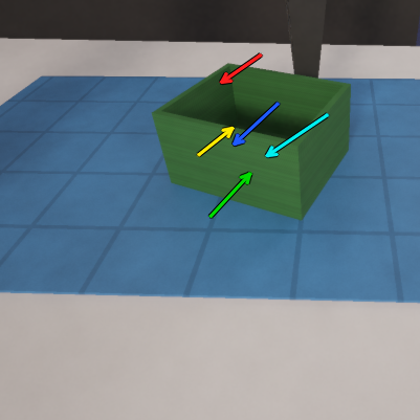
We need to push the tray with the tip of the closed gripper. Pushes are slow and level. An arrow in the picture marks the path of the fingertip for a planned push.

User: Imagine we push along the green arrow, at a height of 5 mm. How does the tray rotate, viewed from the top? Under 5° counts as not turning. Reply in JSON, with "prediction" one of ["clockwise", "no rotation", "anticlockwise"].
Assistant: {"prediction": "no rotation"}
